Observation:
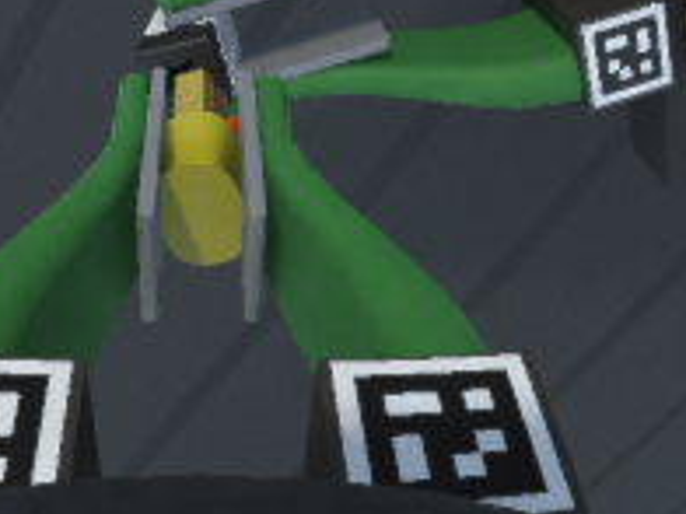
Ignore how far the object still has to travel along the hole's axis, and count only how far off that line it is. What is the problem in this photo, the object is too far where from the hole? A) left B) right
B
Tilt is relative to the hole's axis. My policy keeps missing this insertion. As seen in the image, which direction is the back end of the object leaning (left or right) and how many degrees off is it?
Right, 7 degrees
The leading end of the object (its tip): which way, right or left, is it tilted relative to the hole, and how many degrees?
Left, 7°
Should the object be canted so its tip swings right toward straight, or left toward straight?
Right
